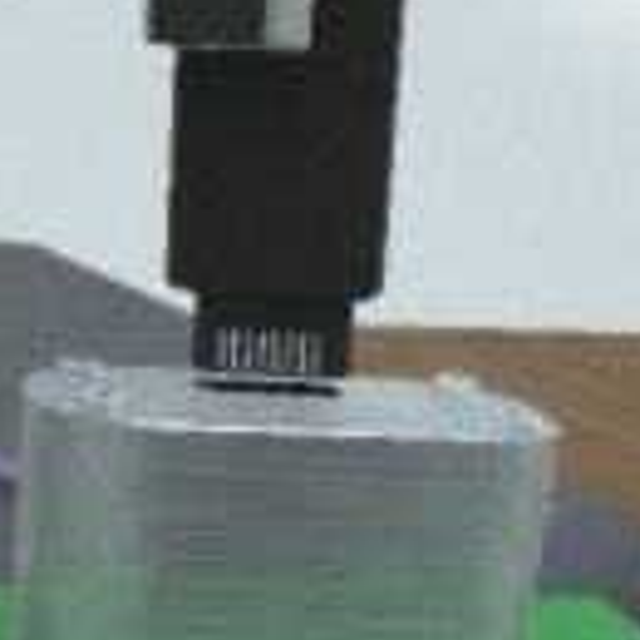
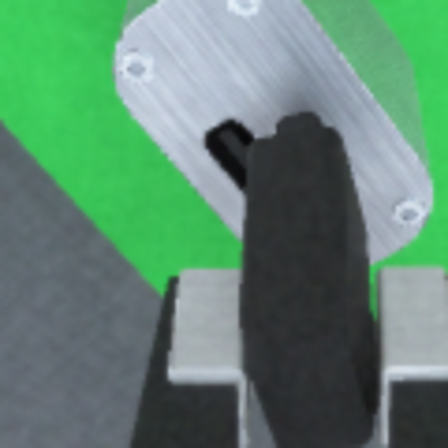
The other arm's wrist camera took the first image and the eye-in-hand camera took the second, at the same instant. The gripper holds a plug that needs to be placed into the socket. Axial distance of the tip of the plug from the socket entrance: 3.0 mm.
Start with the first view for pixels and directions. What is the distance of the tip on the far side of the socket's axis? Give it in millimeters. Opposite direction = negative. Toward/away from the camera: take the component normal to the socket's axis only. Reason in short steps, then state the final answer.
The first view: tip at [270, 371], socket at [266, 387]
The second view: tip at [308, 157], socket at [248, 164]
Let g be the gap along the axis, d the offset away from the first view's camera, and s the offset to the right in the first view
s ≈ 0.2 mm
In the first view it looks 1.5 mm out along the axis: 0.98 g + 0.17 d = 1.5
In the second view it looks 7.9 mm across the axis (right is positive): -0.92 d - 0.39 s = 7.9
Solving: g = 3.0 mm, d = -8.7 mm
Final answer: -8.7
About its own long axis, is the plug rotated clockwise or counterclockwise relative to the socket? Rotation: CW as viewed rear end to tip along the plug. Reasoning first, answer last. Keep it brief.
Across its tip, its midline runs from [193, 366] to [349, 377]
Matched to the socket, that would run from [194, 370] to [346, 372]
So it's rolled about 21° clockwise
Final answer: clockwise
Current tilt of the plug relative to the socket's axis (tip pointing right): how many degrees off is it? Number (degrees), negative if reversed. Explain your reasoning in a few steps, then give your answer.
Tip at [270, 371]
20 mm back along its center line: [283, 146]
If it were straight, that would be at [292, 147]
The difference has a component of 8.7 px left
At about 11.22 px/mm, that's 8.7 / 11.22 = 0.8 mm
Its rear end leans asin(0.8 / 20) = 2° that way, so its tip points right
Final answer: 2
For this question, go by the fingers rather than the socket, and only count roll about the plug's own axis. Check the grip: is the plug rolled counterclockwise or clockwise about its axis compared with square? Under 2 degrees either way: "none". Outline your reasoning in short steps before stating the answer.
Across its tip, its midline runs from [193, 366] to [349, 377]
Square in the fingers, that would run from [197, 364] to [346, 379]
So it's rolled about 13° counterclockwise
Final answer: counterclockwise
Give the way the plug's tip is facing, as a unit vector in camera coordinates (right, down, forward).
[-0.05, 0.96, 0.28]
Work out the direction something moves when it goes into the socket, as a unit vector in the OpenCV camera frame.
[-0.08, 0.95, 0.29]
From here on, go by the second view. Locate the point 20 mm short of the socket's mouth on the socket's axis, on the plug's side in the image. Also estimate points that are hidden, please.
[243, 252]
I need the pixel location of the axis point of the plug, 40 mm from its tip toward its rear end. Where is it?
[310, 369]
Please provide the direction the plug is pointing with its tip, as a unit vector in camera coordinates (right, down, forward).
[-0.02, -0.56, 0.83]
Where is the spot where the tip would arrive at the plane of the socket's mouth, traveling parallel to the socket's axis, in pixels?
[308, 145]
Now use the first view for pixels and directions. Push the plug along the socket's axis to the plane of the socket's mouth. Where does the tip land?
[267, 404]
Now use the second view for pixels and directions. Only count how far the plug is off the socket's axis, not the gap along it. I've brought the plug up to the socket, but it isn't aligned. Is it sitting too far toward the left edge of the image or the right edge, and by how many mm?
The right edge, 8.0 mm
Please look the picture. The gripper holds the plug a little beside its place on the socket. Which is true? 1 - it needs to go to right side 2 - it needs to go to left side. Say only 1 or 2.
2
